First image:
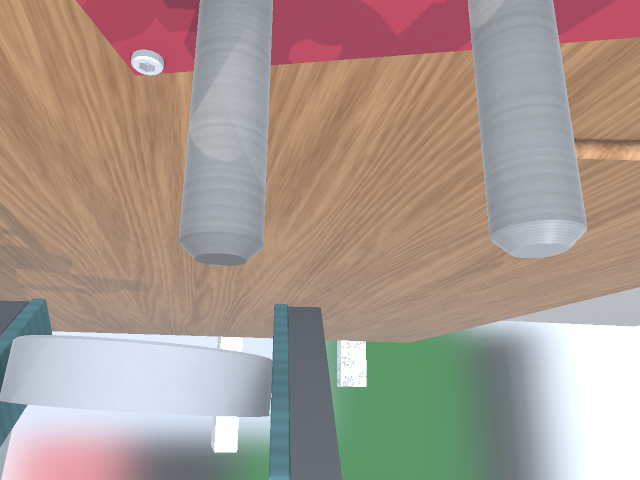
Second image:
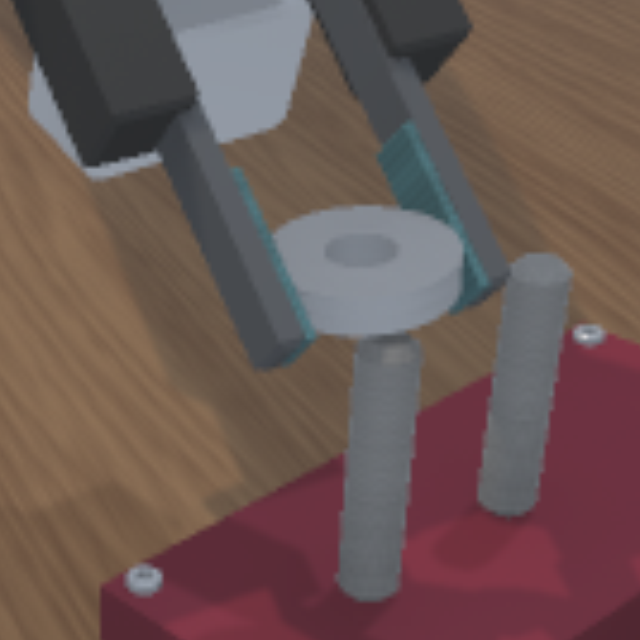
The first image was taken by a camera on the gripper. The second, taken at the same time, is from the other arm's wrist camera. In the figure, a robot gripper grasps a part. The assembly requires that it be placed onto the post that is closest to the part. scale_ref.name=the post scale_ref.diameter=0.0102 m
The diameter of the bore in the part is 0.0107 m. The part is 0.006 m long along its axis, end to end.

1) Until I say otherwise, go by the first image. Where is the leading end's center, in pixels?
(152, 351)
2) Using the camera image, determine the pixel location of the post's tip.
(220, 260)
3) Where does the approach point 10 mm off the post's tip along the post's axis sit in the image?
(215, 343)
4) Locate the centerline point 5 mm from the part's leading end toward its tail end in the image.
(145, 395)
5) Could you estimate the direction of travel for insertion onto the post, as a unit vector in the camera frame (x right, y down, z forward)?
[0.01, -0.96, 0.29]
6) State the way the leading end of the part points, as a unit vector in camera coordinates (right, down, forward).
[0.06, -0.95, 0.29]
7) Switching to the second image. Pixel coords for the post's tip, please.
(390, 336)
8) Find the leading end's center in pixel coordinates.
(360, 288)
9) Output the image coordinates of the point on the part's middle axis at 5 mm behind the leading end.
(361, 258)
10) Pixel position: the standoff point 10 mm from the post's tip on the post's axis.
(395, 277)
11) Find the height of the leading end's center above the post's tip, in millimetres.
10.9 mm
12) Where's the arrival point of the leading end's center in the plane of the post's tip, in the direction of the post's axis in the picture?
(355, 353)
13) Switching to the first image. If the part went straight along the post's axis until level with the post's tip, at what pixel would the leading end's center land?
(161, 261)
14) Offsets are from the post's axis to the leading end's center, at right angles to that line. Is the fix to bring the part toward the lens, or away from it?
Toward the lens, 2.6 mm.
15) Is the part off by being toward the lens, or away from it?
Away from the lens, 2.6 mm.
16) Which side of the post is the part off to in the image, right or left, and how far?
Left, 7.0 mm
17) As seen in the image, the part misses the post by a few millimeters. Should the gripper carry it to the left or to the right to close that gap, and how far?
To the right, 7.0 mm
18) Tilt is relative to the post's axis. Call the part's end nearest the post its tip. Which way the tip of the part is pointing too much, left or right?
It points too much to the right.
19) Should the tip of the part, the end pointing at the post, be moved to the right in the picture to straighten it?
No
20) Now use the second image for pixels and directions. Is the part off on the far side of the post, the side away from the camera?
No
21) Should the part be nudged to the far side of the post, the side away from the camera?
Yes
